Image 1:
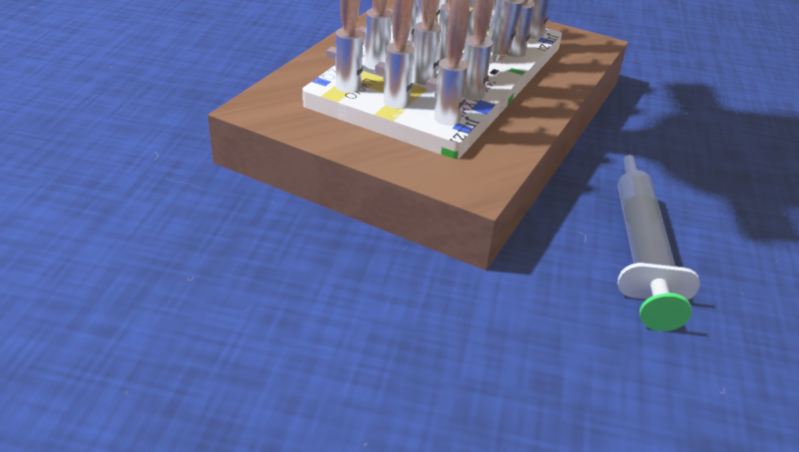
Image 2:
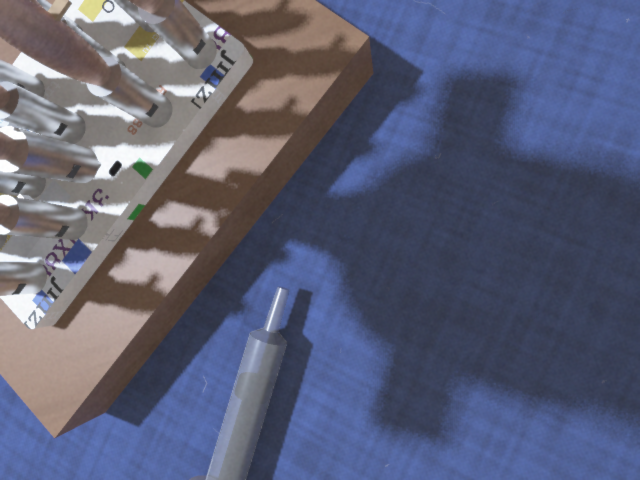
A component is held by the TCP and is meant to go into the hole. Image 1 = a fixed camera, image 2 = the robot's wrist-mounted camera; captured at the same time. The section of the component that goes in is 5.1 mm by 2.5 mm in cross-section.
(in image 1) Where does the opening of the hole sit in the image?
(494,71)
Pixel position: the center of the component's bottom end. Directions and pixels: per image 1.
(494,58)
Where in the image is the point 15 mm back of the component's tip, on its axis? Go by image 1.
(502,29)
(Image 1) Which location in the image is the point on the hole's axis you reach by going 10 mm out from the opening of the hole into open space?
(497,51)
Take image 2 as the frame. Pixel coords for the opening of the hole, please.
(115,168)
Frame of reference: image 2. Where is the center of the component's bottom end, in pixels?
(95,167)
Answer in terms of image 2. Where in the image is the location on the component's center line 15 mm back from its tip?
(58,159)
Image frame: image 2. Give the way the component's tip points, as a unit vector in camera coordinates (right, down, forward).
[0.13, -0.04, 0.99]
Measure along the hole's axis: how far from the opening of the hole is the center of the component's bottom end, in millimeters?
7.2 mm
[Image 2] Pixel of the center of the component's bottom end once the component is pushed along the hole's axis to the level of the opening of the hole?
(111,173)
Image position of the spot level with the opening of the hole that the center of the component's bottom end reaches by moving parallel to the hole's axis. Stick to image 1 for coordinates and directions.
(492,73)
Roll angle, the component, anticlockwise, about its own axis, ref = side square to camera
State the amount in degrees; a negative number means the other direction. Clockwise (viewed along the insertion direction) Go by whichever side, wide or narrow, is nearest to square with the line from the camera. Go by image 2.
-25.4
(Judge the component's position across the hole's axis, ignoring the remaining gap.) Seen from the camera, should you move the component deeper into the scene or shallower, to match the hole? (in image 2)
Shallower
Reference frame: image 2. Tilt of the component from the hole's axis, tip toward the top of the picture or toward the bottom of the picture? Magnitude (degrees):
up, 4.4 deg
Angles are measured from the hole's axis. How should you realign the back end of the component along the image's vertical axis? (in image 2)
Tilt it up
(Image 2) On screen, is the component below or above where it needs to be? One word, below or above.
below
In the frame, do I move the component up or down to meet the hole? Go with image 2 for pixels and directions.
up
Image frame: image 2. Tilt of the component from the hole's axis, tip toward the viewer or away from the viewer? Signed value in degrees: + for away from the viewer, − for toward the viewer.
5.5
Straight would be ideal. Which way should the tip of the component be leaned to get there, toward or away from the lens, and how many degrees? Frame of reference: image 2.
Toward the lens, 5.5°
